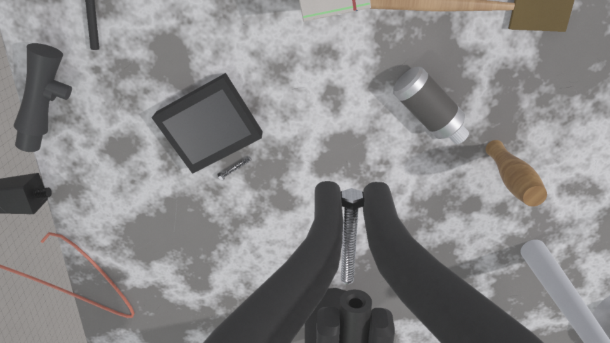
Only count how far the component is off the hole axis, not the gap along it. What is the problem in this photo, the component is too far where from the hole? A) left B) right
A
